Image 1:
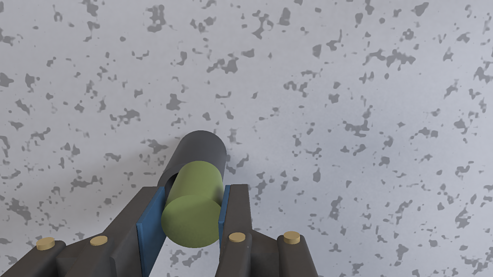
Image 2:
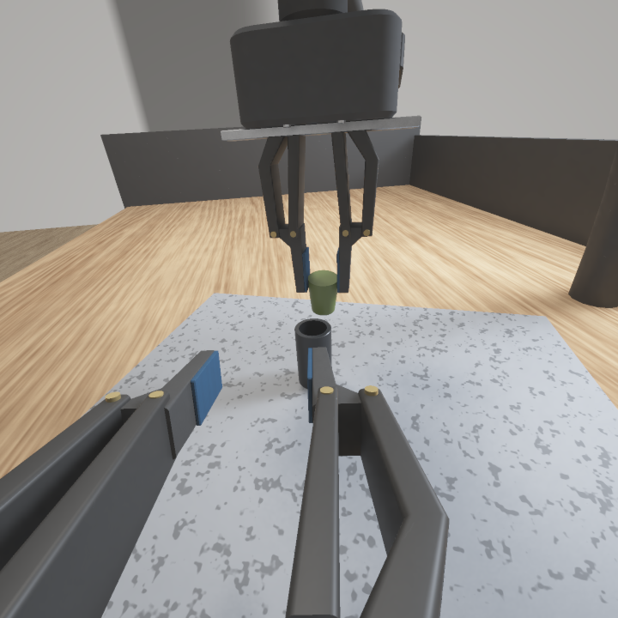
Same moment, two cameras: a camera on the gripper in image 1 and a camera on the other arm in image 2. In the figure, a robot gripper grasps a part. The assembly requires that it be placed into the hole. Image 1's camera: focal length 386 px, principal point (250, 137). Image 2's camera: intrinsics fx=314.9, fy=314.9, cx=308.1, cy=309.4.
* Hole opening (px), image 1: (188, 193)
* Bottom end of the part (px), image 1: (199, 180)
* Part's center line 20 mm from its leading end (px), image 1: (196, 205)
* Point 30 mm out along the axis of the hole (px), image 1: (178, 224)
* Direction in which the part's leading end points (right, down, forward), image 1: [-0.05, -0.41, 0.91]
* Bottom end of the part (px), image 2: (323, 308)
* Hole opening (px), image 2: (312, 327)
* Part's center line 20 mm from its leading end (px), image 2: (323, 289)
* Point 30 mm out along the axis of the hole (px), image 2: (311, 297)
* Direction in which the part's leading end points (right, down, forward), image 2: [0.03, 0.79, 0.61]
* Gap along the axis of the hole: 13 mm
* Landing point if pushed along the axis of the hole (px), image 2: (323, 320)
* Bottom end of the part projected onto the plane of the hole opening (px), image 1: (202, 169)
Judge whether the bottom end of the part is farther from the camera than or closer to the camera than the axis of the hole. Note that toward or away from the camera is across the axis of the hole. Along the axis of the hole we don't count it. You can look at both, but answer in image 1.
Closer
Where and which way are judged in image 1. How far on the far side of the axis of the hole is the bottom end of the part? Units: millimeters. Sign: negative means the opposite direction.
-14
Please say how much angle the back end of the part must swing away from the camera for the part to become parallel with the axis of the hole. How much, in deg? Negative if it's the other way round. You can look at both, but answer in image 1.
-6
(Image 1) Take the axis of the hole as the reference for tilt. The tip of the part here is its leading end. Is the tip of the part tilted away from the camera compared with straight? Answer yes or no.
no
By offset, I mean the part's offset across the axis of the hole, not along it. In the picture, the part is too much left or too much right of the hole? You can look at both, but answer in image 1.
Too much right
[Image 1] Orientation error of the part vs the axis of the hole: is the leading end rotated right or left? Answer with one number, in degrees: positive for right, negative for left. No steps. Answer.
-5
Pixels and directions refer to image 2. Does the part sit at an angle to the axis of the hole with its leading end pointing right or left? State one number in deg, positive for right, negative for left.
-1
